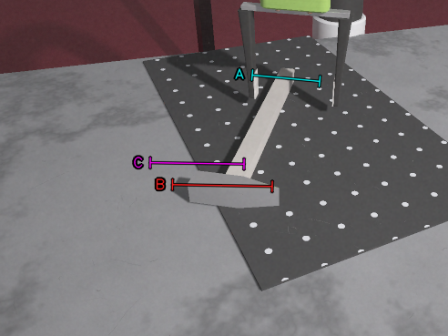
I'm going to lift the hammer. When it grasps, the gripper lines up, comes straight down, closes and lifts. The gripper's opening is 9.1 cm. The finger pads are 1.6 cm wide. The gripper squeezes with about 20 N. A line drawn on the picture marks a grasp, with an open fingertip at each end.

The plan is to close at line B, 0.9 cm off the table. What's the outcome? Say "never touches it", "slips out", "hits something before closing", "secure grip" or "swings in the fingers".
secure grip
